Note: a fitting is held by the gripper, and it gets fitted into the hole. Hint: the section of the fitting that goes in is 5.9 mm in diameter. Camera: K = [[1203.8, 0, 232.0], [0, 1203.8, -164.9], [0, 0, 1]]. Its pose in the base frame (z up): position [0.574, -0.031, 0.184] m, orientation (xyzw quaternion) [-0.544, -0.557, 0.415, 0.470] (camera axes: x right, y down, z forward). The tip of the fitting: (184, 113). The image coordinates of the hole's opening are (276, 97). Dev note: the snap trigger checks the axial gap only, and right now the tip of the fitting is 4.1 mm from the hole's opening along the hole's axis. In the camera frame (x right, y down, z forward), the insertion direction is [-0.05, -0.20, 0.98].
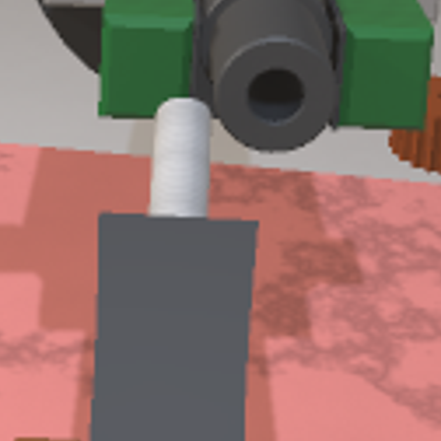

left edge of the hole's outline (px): (248, 100)
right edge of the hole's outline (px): (303, 93)
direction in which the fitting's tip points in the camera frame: [0.01, -0.64, 0.77]
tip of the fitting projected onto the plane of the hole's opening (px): (183, 97)
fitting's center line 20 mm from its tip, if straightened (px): (185, 207)
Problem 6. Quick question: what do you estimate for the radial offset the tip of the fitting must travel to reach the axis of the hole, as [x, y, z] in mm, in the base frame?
[-0.1, 10.2, 0.6]
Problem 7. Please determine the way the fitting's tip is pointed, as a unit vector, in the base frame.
[-0.89, 0.01, 0.46]
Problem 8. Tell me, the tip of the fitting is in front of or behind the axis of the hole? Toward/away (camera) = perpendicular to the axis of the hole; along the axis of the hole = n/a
in front
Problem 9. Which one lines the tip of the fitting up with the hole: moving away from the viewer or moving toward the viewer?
away
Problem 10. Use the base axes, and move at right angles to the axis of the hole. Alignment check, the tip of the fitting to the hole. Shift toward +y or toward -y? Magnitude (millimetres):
10.2 mm +y
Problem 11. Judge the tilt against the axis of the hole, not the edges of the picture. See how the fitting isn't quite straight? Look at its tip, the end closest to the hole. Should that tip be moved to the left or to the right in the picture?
Left
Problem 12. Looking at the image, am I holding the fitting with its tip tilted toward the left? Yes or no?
No
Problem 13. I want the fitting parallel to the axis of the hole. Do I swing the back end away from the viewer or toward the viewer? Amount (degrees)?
28° toward
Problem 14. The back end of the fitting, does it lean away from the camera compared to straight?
Yes
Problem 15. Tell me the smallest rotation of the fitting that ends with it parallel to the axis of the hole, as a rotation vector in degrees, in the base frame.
[0, -29, 1]
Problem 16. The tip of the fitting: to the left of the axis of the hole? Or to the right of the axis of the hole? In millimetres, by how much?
10.2 mm left
